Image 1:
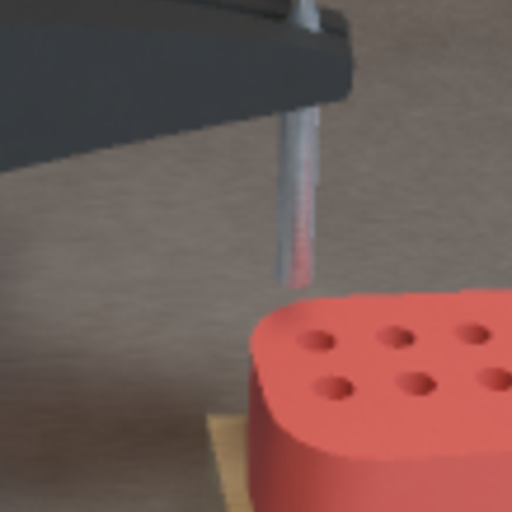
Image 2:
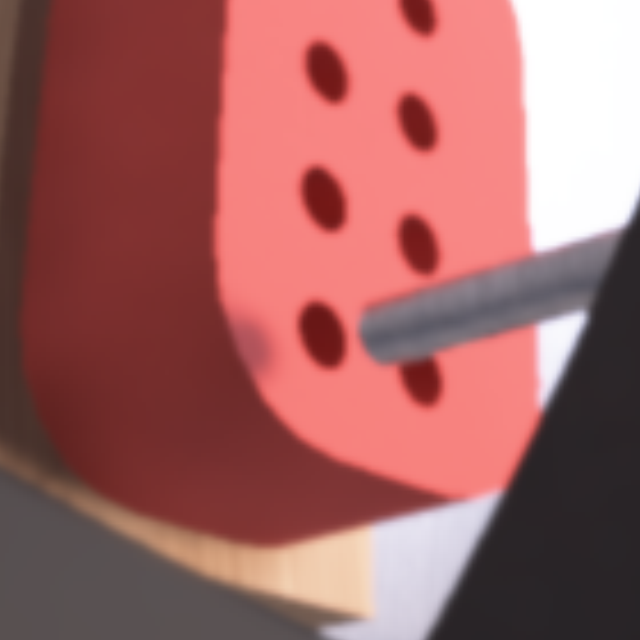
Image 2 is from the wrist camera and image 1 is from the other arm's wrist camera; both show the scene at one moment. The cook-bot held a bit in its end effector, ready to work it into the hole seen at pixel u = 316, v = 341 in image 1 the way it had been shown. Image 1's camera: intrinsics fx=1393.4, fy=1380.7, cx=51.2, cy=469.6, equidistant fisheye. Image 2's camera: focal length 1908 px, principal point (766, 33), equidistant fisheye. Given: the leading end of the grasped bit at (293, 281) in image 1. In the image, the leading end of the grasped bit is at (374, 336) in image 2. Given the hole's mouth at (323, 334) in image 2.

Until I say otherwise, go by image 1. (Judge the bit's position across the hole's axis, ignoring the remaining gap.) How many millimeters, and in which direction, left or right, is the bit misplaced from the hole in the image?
3.4 mm, left
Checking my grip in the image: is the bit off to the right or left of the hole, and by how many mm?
Left, 3.4 mm
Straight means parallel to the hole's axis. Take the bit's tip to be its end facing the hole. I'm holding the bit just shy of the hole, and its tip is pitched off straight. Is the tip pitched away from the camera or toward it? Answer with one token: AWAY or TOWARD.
AWAY
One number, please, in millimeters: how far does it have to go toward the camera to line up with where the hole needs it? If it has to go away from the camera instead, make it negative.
+2.1 mm
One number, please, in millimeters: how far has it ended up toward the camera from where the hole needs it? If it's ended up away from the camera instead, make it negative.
-2.1 mm
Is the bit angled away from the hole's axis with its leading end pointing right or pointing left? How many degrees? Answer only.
1° right
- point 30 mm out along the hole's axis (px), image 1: (330, 128)
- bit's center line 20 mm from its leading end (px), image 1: (298, 140)
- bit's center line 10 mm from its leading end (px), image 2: (495, 300)
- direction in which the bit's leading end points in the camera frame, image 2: [-0.87, 0.31, 0.40]
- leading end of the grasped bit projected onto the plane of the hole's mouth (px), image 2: (294, 362)
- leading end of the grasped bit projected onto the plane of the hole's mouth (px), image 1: (290, 330)
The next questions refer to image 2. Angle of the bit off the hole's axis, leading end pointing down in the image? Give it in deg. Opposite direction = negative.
-2
